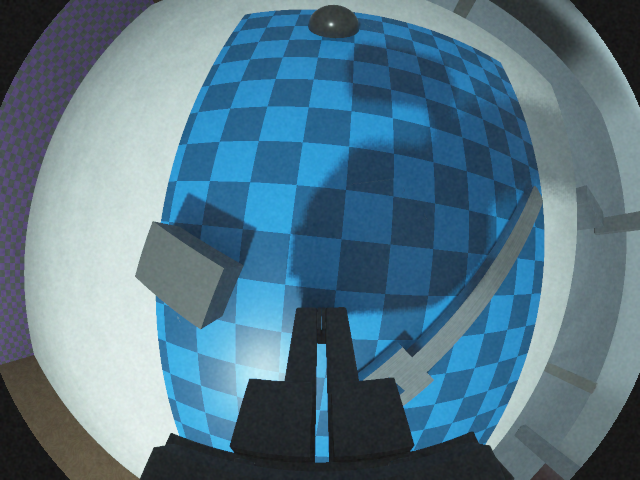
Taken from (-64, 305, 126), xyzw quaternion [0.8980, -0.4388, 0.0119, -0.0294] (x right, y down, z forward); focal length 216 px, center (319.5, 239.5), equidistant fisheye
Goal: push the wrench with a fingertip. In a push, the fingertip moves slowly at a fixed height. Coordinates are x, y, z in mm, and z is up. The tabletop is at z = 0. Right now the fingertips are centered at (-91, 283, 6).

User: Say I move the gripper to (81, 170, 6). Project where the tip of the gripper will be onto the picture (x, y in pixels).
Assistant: (538, 212)

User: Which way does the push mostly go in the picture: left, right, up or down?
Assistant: right

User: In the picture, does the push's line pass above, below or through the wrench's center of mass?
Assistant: Above it

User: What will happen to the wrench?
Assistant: It slides, and turns clockwise by about 10° (seen from above).

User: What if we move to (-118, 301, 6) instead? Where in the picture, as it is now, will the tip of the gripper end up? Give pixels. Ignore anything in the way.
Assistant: (269, 329)

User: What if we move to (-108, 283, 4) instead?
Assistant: (303, 334)

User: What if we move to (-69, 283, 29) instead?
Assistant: (351, 291)
